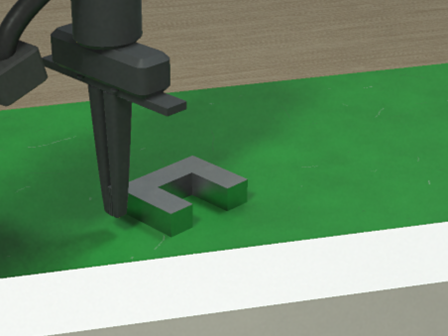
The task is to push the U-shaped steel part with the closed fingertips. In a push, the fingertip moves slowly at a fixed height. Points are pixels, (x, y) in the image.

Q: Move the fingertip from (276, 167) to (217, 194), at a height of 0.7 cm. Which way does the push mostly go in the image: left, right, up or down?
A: left

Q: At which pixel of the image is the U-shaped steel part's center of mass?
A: (178, 192)

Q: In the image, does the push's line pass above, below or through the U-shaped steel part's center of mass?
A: Below it

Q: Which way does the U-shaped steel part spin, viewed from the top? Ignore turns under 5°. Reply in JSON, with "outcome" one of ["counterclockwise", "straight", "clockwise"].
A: {"outcome": "clockwise"}
